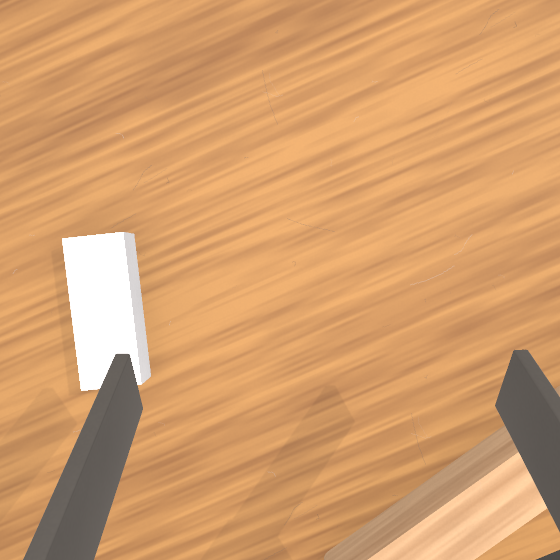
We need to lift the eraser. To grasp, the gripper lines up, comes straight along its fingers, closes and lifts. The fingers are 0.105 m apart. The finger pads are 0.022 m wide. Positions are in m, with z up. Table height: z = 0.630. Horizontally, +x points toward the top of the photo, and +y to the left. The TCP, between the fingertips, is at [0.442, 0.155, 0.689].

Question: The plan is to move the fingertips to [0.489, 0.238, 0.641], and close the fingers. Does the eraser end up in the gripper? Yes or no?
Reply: Yes
